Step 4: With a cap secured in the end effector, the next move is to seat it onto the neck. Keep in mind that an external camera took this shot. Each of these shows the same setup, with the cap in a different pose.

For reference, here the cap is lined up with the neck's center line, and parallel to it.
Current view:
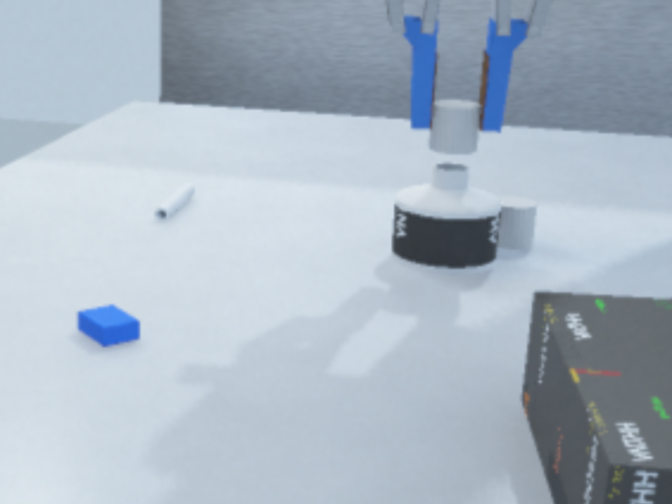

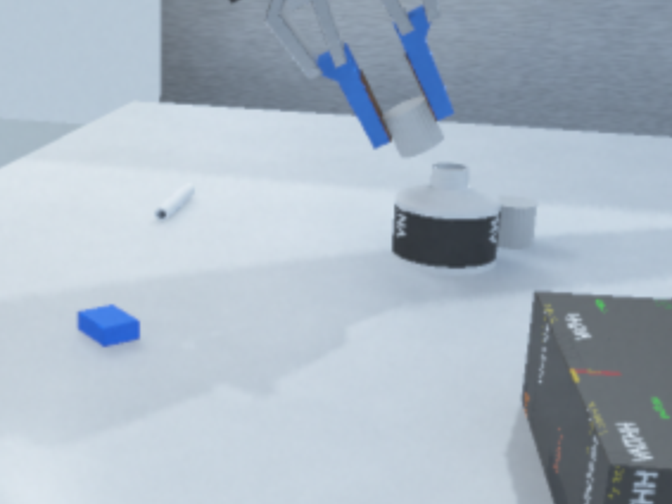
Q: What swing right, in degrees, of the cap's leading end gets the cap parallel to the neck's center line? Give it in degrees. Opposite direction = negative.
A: -28
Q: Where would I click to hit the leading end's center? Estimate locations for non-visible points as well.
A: (422, 146)
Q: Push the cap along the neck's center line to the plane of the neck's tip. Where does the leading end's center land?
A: (421, 161)

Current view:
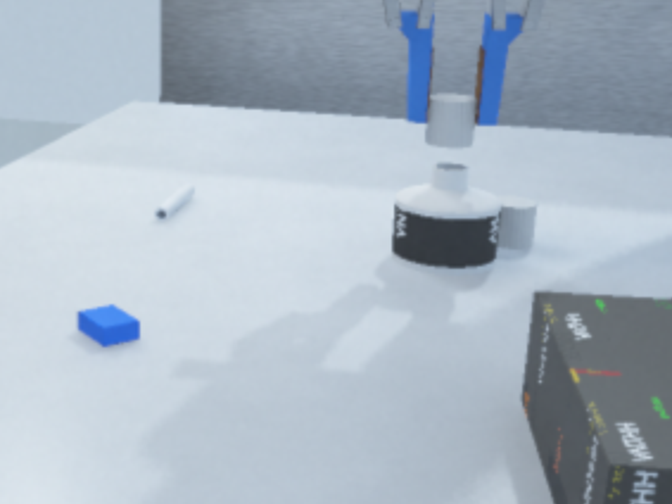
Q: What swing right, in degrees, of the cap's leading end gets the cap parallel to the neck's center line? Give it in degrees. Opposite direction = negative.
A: 0
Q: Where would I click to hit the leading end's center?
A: (448, 143)
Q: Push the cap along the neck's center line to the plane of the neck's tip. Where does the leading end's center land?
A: (446, 163)

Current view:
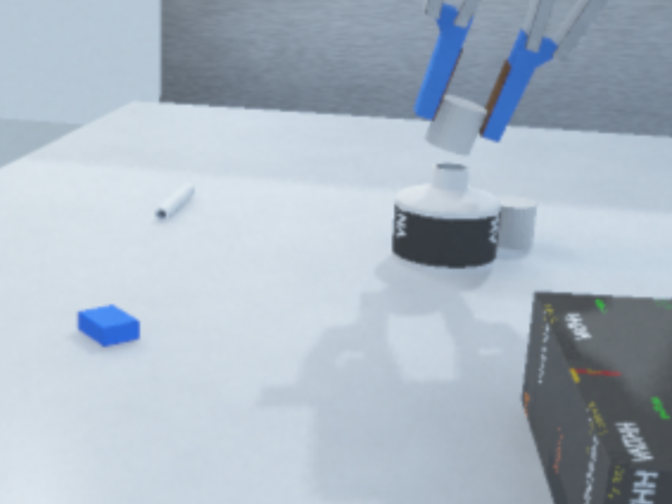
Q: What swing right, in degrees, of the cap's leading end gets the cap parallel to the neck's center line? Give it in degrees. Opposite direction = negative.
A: 17
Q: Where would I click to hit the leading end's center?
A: (446, 146)
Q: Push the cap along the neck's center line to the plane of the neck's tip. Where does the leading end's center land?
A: (445, 166)

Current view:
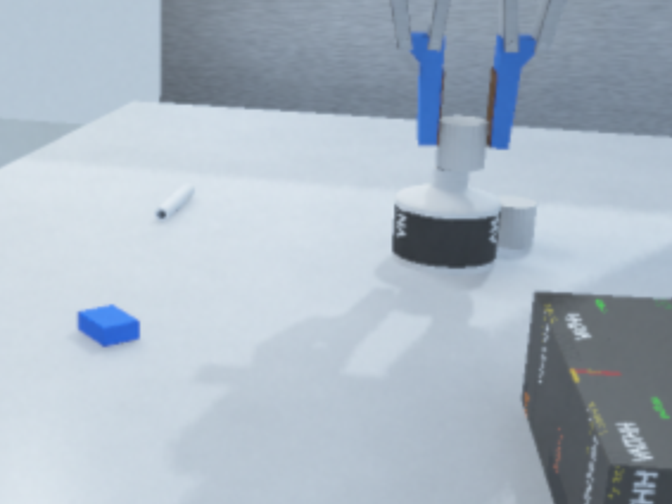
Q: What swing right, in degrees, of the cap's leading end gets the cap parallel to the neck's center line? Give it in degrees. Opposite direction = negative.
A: 0
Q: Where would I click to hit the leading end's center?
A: (459, 165)
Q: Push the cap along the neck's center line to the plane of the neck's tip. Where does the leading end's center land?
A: (459, 169)
